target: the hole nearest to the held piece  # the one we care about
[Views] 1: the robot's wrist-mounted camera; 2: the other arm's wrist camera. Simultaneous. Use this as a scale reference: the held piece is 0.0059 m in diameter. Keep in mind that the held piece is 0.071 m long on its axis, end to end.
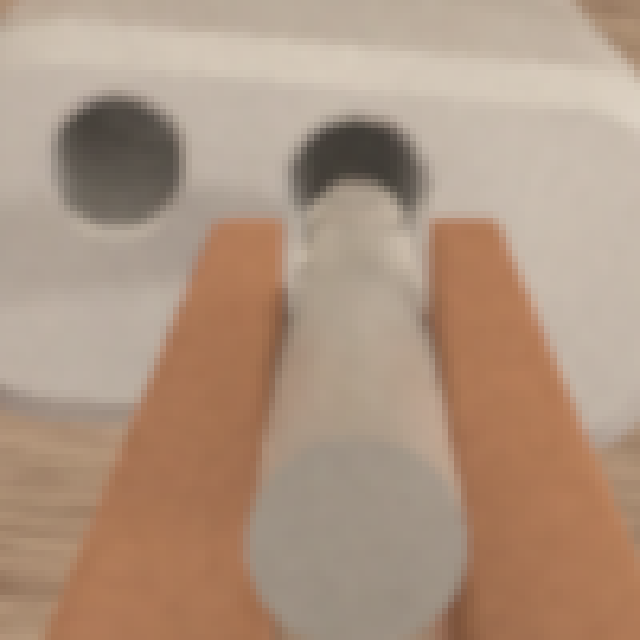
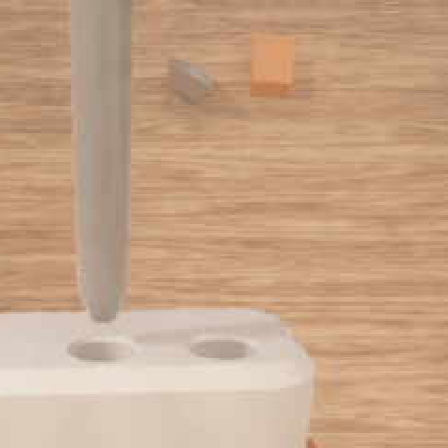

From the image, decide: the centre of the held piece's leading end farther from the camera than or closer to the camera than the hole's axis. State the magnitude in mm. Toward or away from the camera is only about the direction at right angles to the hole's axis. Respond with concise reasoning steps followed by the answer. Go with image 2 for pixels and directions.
Image 2: leading end at [102, 317], hole at [104, 348]
Image 1: leading end at [356, 224], hole at [355, 186]
Let g be the gap along the axis, d the offset away from image 2's camera, and s the offset to the right in image 2
s ≈ -0.1 mm
In image 2 it looks 3.6 mm out along the axis: 0.94 g + 0.35 d = 3.6
In image 1 it looks 2.2 mm out along the axis: 0.21 g + 0.96 d - 0.16 s = 2.2
Solving: g = 3.2 mm, d = 1.6 mm
Answer: 1.6 mm farther
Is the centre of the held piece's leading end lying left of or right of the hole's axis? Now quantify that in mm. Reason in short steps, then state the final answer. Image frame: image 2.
Leading end at [102, 317], hole at [104, 348]
Gap along the axis ≈ 3.3 mm
Pushed straight in, it lands at [103, 343]
Its miss has a component of 0.6 px left
Scale that way ≈ 8.33 px/mm
Offset = 0.6 / 8.33 = 0.1 mm
Answer: 0.1 mm left
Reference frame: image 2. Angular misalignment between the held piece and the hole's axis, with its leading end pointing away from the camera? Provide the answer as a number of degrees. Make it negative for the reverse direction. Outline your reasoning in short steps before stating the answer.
If it were straight, the held piece would be seen about 72° from end-on
It's seen about 66° from end-on
Its back end leans 72 - 66 = 6° closer to the camera, so its leading end points farther from the camera
Answer: 6
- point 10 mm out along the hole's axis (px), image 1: [359, 224]
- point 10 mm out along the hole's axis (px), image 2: [101, 263]
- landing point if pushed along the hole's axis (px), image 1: [354, 212]
